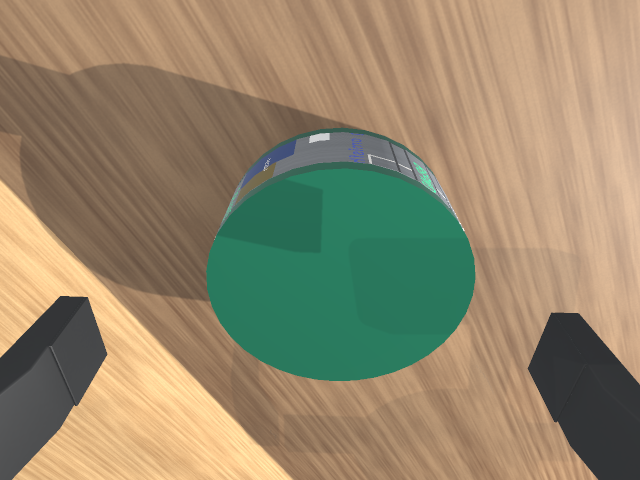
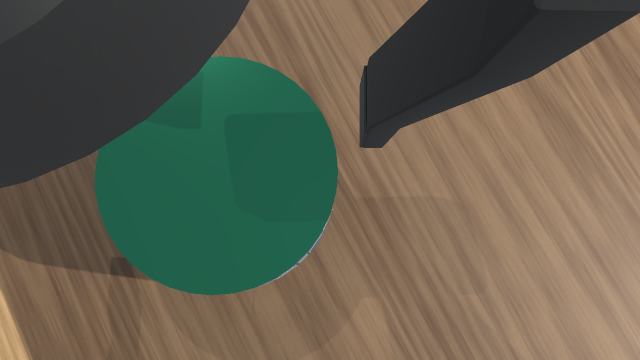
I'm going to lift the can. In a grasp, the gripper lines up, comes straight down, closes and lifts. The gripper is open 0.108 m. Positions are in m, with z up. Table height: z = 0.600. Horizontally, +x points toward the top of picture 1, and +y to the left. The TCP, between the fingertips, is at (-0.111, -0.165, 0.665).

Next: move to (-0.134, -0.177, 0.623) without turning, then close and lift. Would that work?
Yes

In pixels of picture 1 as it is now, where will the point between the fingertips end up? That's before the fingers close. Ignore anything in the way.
(354, 296)

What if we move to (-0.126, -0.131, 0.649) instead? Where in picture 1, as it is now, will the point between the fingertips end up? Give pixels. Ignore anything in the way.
(204, 327)

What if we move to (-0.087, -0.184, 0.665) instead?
(405, 252)
